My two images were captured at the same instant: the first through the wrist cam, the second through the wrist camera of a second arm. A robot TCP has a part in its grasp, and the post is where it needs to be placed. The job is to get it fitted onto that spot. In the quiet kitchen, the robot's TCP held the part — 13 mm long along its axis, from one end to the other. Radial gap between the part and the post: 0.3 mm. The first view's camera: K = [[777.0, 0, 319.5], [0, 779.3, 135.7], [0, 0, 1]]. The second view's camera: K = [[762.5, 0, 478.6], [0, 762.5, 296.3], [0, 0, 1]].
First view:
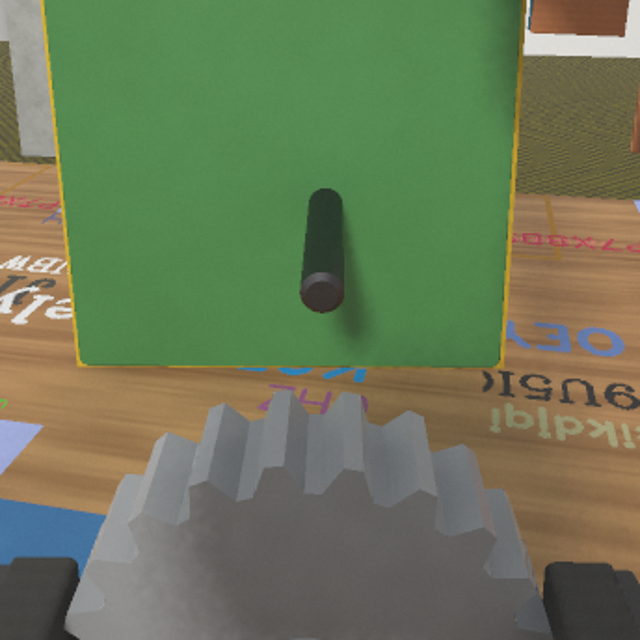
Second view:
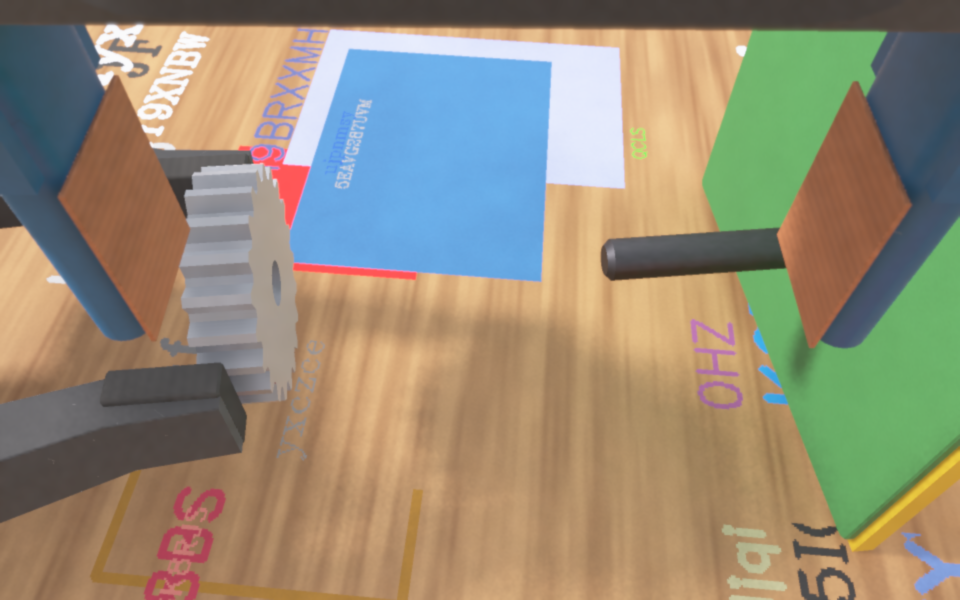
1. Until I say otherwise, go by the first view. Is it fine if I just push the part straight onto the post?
Yes. It's lined up and straight, so push it straight on.
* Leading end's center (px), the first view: [311, 577]
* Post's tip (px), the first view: [322, 295]
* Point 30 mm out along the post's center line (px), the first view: [319, 373]
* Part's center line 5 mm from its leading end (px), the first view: [309, 612]
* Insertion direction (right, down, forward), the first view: [0.02, -0.27, 0.96]
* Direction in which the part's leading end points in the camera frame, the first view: [0.02, -0.27, 0.96]
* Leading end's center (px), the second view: [276, 283]
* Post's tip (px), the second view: [604, 260]
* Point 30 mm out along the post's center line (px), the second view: [476, 269]
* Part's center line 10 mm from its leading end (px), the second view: [231, 286]
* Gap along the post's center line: 0.0753 m
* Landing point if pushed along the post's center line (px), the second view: [604, 260]
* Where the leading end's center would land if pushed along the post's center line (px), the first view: [322, 296]
